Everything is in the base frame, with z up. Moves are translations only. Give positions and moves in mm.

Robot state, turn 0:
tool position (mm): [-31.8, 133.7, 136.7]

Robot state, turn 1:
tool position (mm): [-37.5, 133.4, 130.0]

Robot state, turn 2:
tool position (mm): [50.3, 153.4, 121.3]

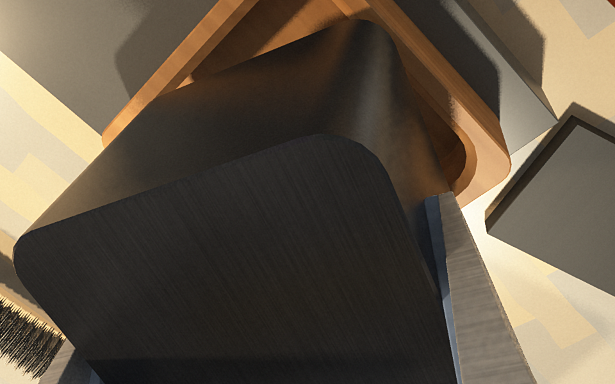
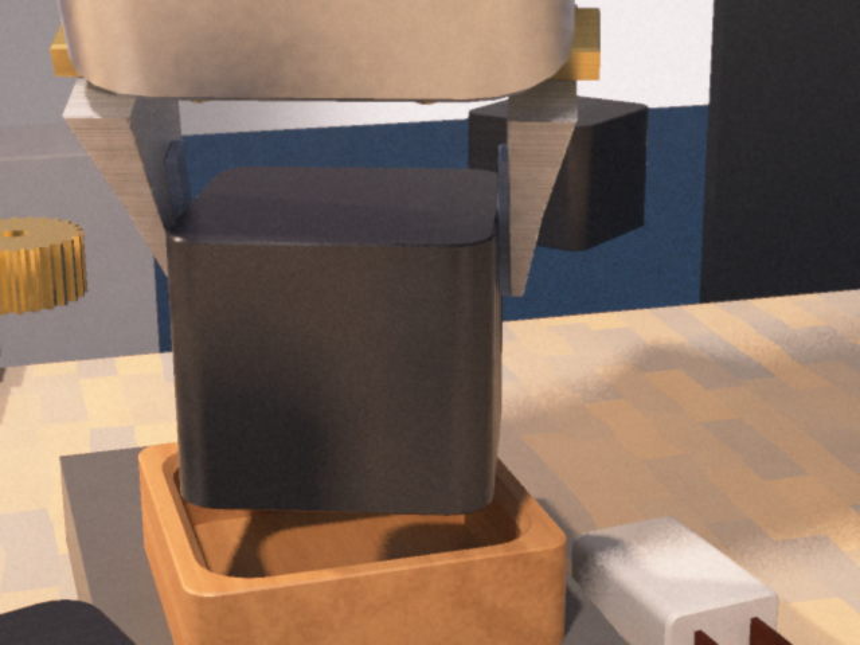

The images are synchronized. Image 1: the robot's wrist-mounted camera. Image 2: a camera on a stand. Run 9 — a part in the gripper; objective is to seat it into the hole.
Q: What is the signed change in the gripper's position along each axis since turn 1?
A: [87.8, 20.0, -8.7]
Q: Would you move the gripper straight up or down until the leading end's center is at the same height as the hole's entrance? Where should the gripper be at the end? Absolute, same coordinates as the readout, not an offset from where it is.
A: [50.3, 153.4, 112.6]
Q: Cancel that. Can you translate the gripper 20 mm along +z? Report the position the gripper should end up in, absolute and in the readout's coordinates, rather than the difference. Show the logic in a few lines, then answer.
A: Now at [50.3, 153.4, 121.3]
Move by [0.0, 0.0, 20.0]
x: 50.3 + 0.0 = 50.3
y: 153.4 + 0.0 = 153.4
z: 121.3 + 20.0 = 141.3
=> [50.3, 153.4, 141.3]
